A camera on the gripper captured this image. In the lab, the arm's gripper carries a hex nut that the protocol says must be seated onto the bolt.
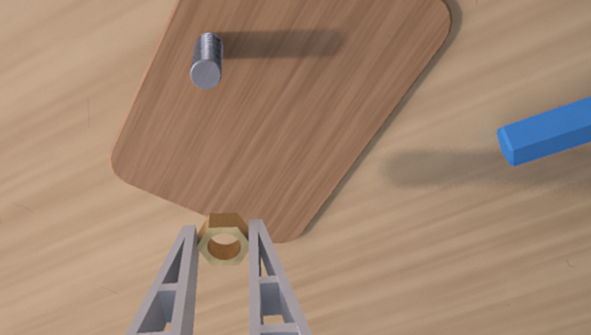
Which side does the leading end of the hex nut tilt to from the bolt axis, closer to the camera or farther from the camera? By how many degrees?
farther, 1 deg
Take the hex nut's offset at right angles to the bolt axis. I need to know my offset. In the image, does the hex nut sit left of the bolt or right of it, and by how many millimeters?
Right of it, 7.8 mm
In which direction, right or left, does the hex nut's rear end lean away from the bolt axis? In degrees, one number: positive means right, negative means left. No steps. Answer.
0
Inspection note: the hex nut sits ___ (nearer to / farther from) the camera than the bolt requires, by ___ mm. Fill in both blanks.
Farther from, 40.0 mm
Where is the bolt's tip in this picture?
(205,75)
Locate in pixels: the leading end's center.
(224,231)
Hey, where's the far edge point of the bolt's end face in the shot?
(204,89)
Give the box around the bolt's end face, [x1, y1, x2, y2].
[190, 60, 221, 89]
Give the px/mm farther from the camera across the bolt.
3.8
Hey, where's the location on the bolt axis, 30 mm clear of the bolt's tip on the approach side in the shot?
(198,132)
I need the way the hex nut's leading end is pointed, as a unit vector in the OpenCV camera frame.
[0.03, -0.58, 0.81]
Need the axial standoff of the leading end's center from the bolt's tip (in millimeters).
10.7 mm
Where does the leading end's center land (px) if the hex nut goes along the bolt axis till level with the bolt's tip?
(225,208)
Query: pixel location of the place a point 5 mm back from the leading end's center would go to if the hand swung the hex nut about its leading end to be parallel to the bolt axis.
(224,242)
